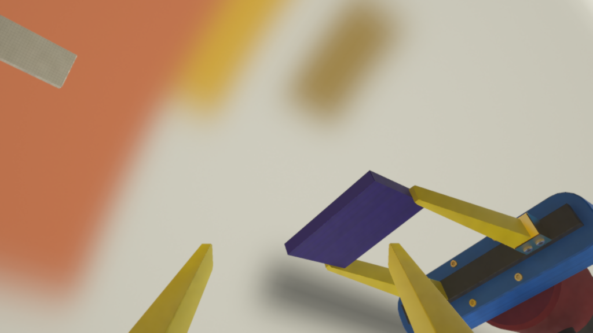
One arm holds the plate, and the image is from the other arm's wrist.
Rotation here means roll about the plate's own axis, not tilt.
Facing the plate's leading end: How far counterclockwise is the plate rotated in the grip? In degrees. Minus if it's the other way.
2.5
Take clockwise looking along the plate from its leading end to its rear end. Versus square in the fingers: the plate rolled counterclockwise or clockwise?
counterclockwise
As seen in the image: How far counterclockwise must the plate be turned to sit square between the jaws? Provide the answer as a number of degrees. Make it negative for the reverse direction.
-2.5
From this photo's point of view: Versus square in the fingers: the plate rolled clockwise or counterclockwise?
counterclockwise
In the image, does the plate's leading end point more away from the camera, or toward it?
toward
